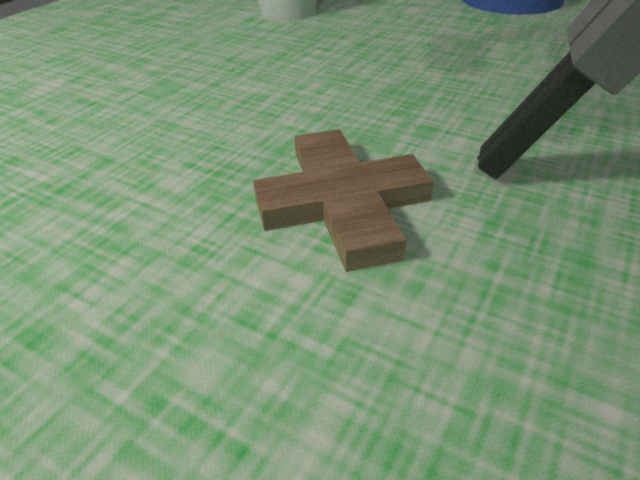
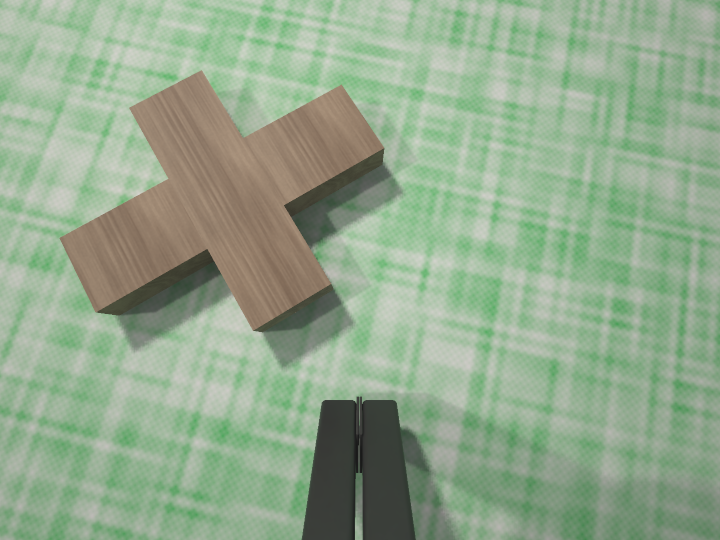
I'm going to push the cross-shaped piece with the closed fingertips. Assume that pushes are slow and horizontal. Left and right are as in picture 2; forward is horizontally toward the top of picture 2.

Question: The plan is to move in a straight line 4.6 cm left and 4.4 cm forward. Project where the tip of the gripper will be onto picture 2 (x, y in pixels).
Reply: [204, 256]

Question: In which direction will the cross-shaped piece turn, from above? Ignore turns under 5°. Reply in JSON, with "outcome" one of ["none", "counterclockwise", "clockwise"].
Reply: {"outcome": "clockwise"}

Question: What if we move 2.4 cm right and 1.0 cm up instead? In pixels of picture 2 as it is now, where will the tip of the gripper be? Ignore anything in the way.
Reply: [456, 421]
